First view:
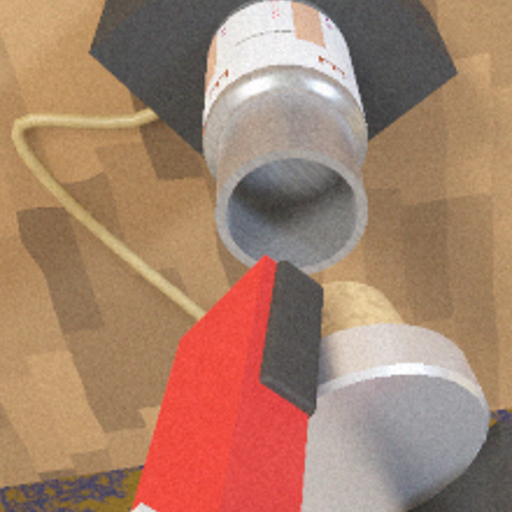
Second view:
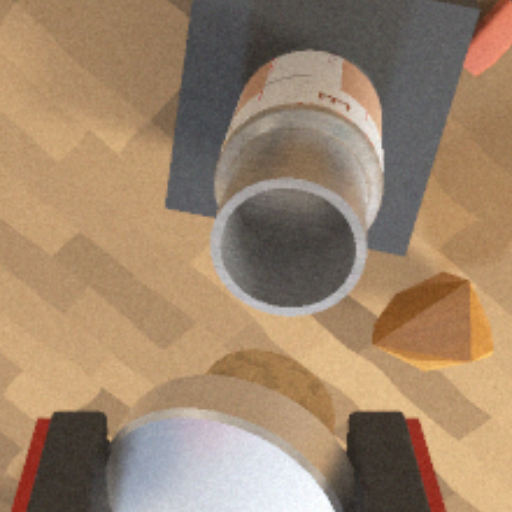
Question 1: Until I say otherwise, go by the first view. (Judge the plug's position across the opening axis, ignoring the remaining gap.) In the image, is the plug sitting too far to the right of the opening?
Yes

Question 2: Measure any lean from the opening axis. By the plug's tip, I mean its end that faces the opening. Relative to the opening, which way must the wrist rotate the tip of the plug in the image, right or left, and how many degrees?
Right, 8.9 degrees

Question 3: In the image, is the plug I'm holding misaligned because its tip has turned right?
No

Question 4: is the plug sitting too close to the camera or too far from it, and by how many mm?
too close to the camera, 4.9 mm

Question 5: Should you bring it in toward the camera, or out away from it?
Out away from it

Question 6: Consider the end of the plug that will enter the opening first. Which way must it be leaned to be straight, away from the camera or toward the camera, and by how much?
Away from the camera, 6.5°
